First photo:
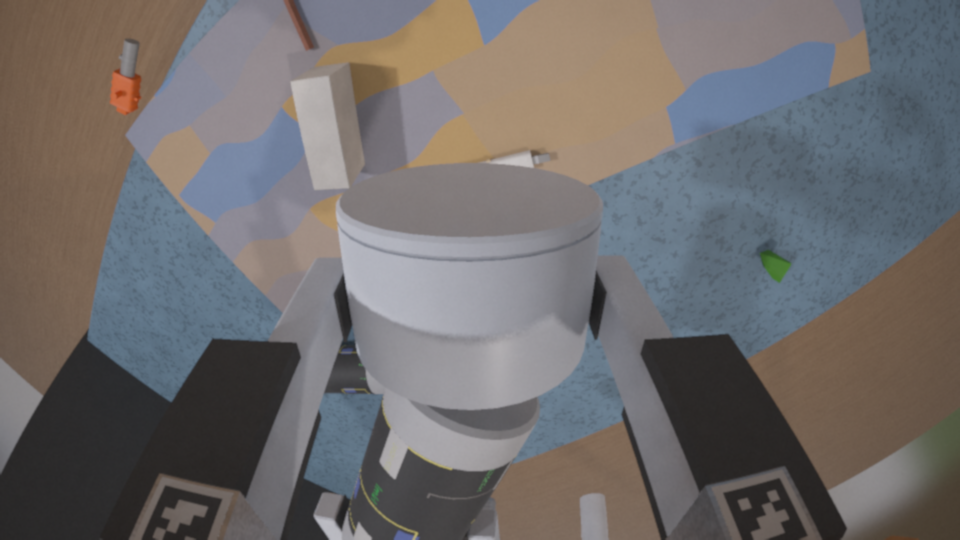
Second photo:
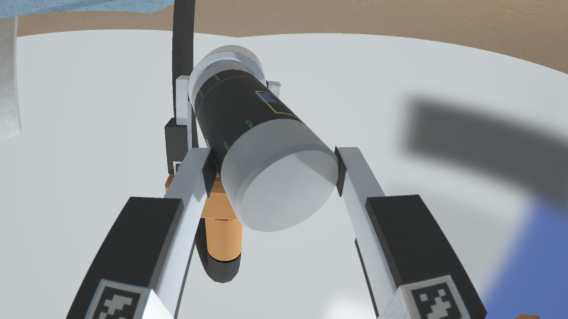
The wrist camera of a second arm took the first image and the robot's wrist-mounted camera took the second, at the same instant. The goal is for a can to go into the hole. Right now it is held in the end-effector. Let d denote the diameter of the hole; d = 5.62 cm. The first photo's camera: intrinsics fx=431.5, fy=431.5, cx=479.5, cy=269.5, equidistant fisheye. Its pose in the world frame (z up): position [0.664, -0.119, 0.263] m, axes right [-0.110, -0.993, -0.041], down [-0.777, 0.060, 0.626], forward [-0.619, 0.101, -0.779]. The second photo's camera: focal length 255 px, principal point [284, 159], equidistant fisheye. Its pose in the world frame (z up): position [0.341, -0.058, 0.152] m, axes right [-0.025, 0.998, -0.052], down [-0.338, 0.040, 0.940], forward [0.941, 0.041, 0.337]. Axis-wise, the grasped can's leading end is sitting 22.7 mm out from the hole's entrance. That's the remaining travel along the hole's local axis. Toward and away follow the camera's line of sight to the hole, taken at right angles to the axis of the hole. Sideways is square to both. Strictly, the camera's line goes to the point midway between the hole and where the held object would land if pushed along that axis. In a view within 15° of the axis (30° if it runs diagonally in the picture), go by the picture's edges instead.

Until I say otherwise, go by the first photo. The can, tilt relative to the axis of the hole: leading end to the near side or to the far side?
far side
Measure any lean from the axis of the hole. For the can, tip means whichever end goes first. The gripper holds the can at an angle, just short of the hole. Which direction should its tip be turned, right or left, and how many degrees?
Left, 21 degrees
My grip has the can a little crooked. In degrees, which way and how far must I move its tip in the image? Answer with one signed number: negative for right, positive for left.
21°
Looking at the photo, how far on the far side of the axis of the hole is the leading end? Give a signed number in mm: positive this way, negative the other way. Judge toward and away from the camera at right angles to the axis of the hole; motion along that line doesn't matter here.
3.1
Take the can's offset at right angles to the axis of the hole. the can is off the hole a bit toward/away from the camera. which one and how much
away, 3.1 mm
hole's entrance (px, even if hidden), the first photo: [470, 330]
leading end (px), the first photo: [471, 379]
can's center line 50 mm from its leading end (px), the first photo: [429, 468]
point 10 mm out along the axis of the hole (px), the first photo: [470, 355]
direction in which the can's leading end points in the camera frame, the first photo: [0.35, -0.87, -0.34]
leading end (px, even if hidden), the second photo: [224, 95]
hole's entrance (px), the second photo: [226, 90]
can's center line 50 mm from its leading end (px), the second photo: [244, 124]
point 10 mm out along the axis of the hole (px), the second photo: [225, 93]
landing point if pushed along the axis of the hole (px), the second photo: [227, 87]
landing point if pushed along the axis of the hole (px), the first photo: [470, 325]
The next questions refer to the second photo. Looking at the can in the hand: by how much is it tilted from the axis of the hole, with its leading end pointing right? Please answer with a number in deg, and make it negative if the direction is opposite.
-21
